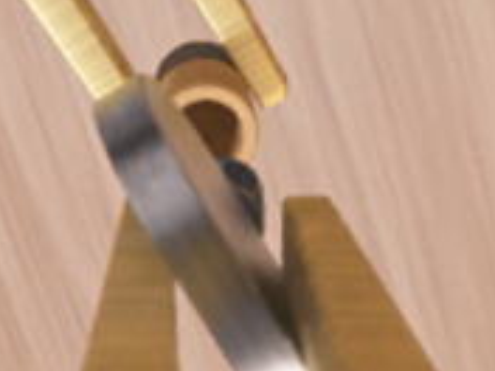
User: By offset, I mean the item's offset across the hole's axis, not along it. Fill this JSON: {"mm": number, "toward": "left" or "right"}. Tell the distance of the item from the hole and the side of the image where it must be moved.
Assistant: {"mm": 2, "toward": "left"}

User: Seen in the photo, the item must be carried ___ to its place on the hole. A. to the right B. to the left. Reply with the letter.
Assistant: B

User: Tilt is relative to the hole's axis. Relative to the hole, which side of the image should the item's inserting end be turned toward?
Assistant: Left

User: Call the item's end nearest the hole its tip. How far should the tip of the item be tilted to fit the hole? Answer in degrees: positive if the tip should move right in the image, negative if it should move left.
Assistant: -3°

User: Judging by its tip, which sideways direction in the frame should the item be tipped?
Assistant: Left

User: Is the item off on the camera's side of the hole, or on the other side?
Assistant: the other side

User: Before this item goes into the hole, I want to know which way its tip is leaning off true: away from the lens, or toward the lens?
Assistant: Away from the lens

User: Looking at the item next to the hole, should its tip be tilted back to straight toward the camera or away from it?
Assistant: Its tip should be tilted back toward the camera.

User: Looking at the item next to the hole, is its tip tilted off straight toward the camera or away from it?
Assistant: Its tip is tilted off away from the camera.
